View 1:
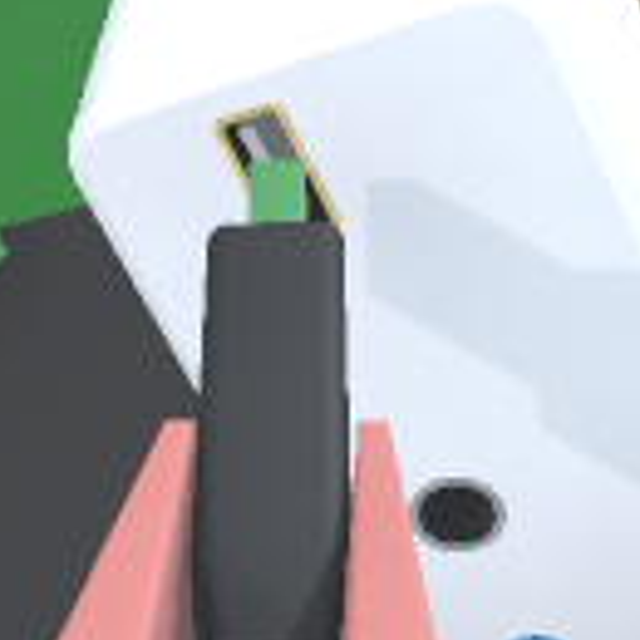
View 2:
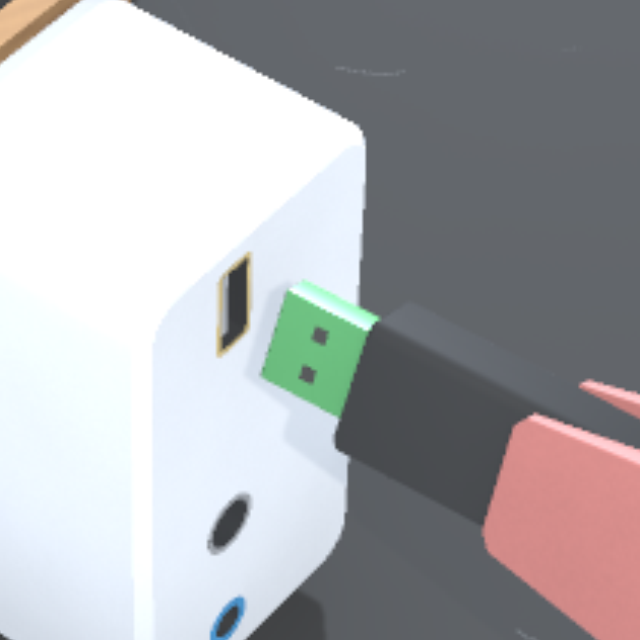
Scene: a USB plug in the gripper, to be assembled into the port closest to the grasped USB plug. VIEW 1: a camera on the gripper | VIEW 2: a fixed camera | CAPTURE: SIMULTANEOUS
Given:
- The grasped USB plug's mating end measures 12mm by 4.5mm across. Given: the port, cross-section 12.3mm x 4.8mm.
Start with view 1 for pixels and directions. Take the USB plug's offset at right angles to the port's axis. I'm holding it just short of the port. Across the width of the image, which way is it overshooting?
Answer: To the right.
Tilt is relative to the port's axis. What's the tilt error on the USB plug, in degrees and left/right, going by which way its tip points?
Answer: 5° left
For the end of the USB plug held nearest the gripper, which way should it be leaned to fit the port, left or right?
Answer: left
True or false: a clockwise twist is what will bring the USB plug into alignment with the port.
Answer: False
